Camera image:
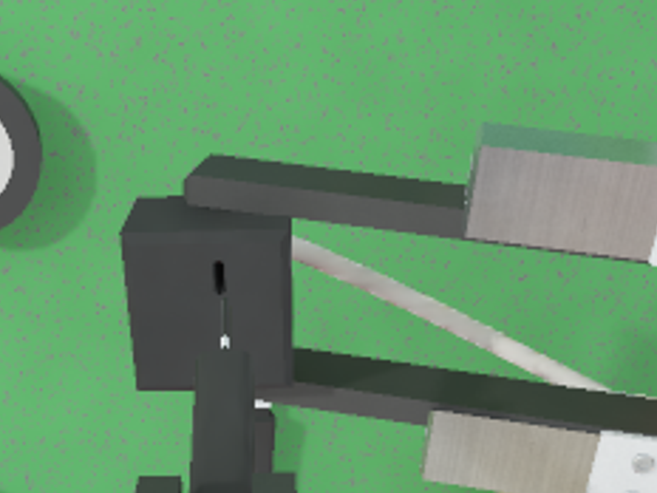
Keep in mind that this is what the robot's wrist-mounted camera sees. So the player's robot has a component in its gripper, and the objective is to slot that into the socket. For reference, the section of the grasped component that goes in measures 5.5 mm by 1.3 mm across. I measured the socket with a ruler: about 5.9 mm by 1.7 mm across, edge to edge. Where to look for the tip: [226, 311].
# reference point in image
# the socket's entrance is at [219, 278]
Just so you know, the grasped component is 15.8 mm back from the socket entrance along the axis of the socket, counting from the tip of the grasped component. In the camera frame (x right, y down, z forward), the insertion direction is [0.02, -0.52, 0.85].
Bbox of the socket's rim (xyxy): [213, 261, 224, 294]
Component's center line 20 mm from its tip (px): [224, 392]
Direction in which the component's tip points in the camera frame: [-0.02, -0.74, 0.68]
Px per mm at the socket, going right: 5.8
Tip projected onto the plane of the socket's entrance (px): [231, 278]
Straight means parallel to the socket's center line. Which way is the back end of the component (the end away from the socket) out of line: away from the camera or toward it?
Away from the camera
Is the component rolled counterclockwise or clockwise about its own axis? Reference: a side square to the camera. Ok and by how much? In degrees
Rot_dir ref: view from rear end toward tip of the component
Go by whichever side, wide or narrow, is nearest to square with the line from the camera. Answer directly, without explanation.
5 degrees counterclockwise
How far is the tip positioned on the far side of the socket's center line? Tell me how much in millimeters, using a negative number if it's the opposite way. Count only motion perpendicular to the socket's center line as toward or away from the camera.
0
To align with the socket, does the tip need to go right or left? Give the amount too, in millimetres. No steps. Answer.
2 mm left
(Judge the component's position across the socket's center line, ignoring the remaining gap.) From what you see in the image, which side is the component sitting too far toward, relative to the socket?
The right
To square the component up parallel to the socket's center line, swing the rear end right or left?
Left
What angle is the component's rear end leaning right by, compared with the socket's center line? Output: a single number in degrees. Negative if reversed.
5
